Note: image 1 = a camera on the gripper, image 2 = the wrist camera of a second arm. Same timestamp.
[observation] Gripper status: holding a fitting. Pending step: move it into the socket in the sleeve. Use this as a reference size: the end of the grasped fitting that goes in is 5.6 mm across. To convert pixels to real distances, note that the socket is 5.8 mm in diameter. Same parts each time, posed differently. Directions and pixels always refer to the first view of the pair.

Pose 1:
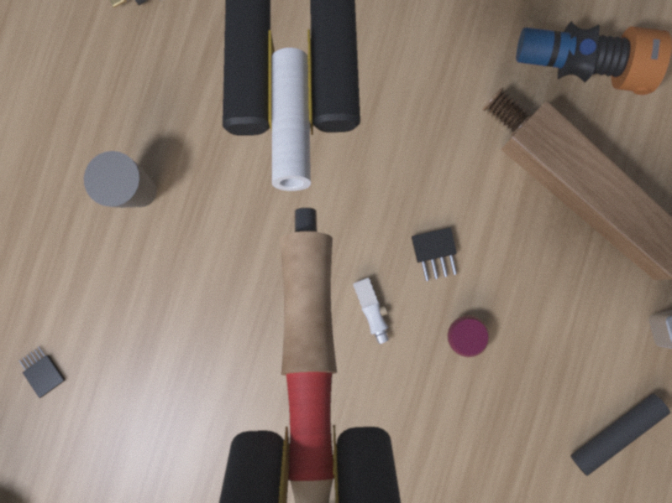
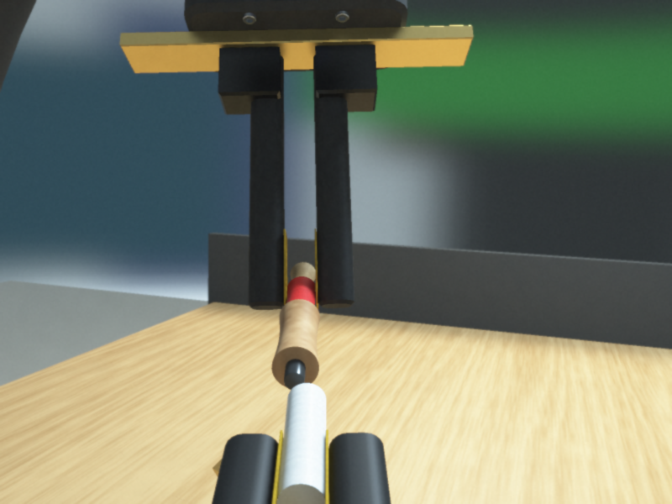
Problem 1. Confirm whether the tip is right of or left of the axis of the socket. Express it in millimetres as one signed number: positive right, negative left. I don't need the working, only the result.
3.4
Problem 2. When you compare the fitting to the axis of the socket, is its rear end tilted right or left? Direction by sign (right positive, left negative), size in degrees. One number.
0
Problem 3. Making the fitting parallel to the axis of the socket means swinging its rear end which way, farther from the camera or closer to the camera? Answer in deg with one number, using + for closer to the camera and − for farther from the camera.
2
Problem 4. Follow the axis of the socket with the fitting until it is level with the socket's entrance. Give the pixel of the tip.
x=305, y=182

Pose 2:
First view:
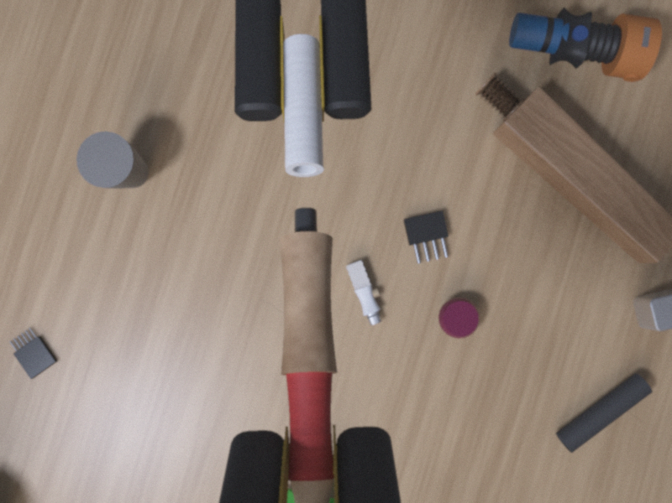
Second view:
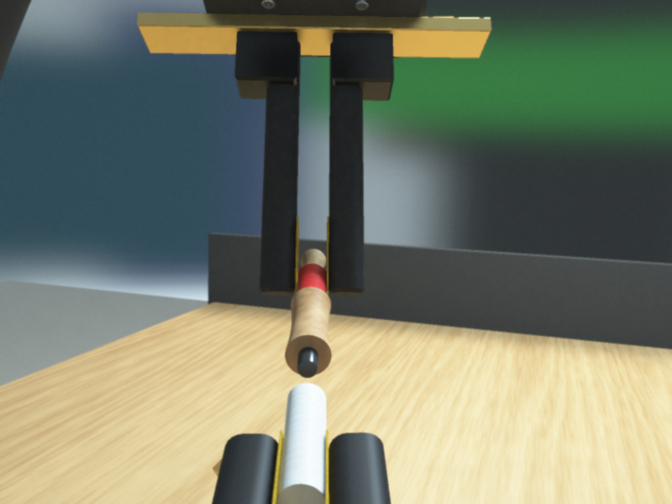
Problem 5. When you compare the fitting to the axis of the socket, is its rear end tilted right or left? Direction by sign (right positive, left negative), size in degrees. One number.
0
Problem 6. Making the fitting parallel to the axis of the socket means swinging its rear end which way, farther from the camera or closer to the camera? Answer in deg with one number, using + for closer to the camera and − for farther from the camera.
0
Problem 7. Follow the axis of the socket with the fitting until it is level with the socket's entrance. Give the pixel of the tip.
x=304, y=167
